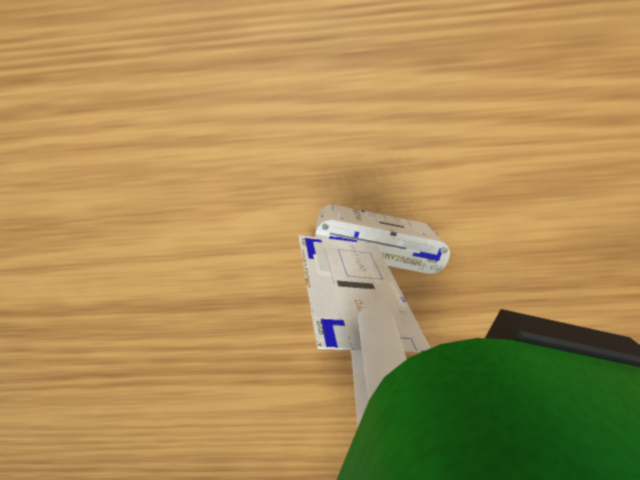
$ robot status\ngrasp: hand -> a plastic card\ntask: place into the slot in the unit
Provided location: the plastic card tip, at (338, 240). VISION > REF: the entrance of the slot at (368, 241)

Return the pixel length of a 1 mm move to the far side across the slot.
1.3
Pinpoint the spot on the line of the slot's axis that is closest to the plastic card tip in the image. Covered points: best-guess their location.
(369, 247)
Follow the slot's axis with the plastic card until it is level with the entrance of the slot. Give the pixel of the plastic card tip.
(338, 234)
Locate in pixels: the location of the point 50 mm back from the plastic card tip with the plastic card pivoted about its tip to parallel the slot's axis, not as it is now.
(340, 278)
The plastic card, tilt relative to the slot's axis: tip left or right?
left
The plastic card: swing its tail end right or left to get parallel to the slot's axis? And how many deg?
left, 8°
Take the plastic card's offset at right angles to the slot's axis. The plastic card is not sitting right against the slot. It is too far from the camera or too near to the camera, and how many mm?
Too near to the camera, by 8.3 mm.
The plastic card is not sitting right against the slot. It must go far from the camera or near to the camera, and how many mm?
Far from the camera, by 8.3 mm.
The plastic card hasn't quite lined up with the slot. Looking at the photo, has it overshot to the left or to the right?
It has overshot to the left.
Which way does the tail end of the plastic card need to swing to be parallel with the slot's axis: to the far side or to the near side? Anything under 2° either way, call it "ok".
near side
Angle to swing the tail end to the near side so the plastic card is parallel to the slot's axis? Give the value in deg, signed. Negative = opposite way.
13
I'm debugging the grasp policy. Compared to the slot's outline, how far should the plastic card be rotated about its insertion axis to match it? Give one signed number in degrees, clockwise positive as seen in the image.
-2°
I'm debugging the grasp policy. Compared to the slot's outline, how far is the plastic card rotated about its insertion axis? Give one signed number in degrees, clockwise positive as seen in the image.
2°
